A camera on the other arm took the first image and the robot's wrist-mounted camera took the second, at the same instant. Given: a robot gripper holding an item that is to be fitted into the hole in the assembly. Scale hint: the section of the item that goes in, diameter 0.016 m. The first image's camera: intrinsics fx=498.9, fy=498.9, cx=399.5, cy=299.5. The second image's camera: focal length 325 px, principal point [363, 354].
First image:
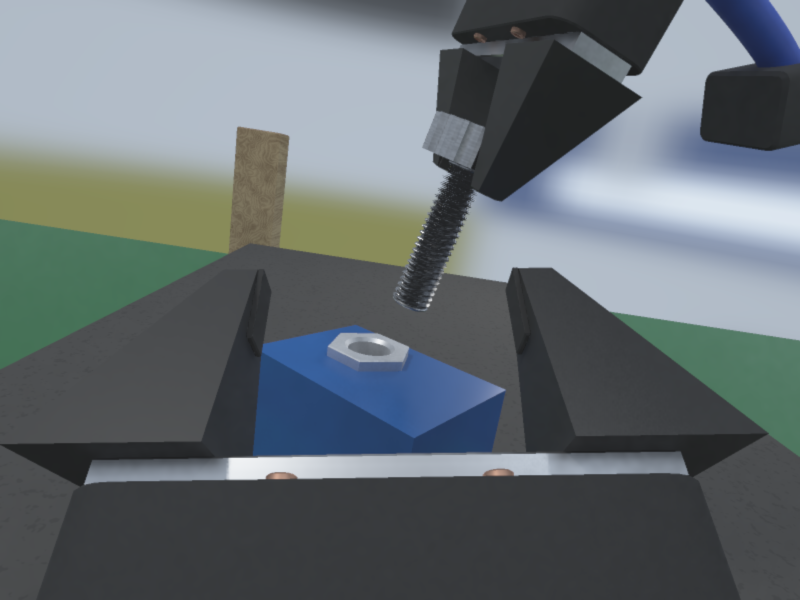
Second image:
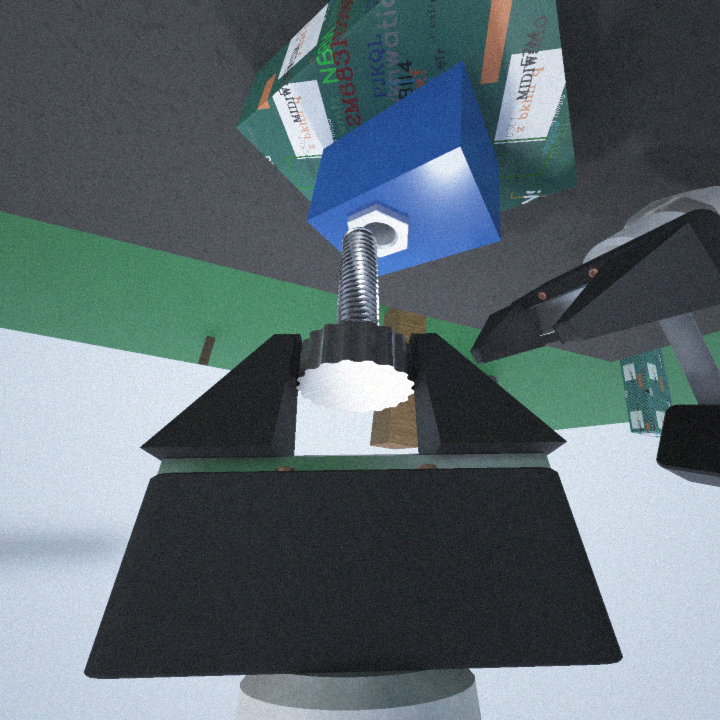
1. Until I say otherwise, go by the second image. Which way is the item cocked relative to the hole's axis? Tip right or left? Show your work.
Tip at [359, 241]
50 mm back along its center line: [357, 332]
If it were straight, that would be at [343, 344]
The difference has a component of 11.9 px right
At about 2.64 px/mm, that's 11.9 / 2.64 = 4.5 mm
Its tail end leans asin(4.5 / 50) = 5° that way, so its tip points left
So: Left

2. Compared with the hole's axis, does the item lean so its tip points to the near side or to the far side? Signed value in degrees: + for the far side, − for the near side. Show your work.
If it were straight, the item would be seen about 51° from end-on
It's seen about 39° from end-on
Its tail end leans 51 - 39 = 12° to the near side, so its tip points to the far side
So: 12

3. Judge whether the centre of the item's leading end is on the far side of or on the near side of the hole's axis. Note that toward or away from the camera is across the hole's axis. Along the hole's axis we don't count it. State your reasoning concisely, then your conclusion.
The second image: tip at [359, 241], hole at [378, 236]
The first image: tip at [409, 303], hole at [370, 346]
Let g be the gap along the axis, d the offset away from the second image's camera, and s the offset to the right in the second image
s ≈ -8.4 mm
In the second image it looks 2.9 mm out along the axis: 0.77 g + 0.64 d + 0.02 s = 2.9
In the first image it looks 13.7 mm across the axis (right is positive): -0.98 d + 0.18 s = 13.7
Solving: g = 16.9 mm, d = -15.5 mm
So: Near side

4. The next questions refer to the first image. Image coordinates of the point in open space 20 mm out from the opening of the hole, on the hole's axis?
[377, 298]

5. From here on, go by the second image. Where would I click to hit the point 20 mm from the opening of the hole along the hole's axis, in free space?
[373, 269]

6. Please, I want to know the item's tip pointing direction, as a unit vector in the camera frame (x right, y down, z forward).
[0.02, -0.85, 0.53]

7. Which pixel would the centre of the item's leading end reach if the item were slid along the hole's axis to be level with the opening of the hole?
[364, 211]

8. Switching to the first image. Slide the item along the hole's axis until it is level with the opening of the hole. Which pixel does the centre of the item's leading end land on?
[403, 341]

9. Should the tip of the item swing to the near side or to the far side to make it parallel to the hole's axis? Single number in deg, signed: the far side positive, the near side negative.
-3

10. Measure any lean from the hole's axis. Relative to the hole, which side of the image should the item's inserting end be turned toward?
Right

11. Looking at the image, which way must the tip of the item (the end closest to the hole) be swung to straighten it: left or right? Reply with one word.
right
